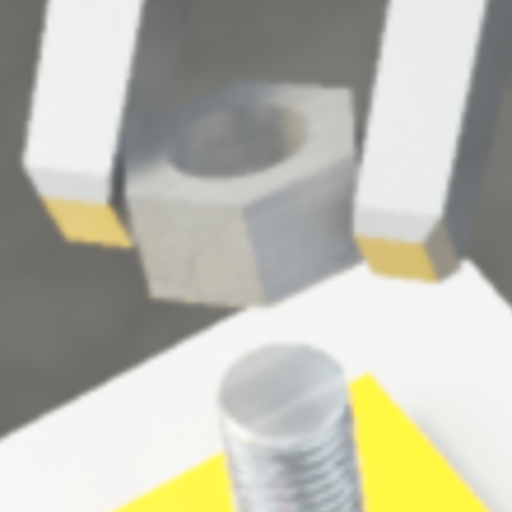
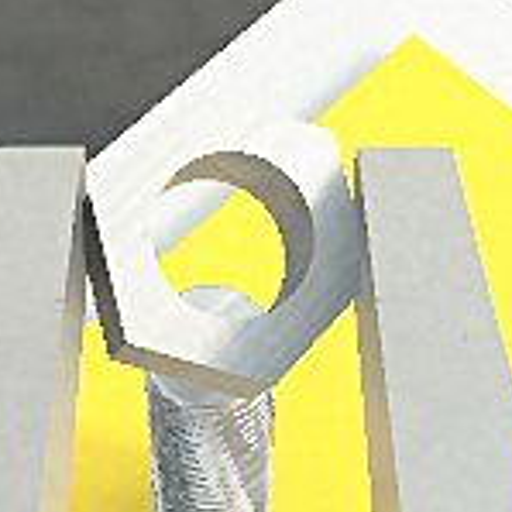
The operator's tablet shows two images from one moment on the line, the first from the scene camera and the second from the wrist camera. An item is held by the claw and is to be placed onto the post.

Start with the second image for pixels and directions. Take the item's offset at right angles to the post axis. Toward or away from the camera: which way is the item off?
Toward the camera
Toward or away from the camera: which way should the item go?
Away from the camera
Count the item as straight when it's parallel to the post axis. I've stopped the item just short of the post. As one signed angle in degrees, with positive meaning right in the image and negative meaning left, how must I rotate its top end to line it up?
-11°
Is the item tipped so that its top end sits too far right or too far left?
right
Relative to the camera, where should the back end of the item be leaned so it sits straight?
Away from the camera
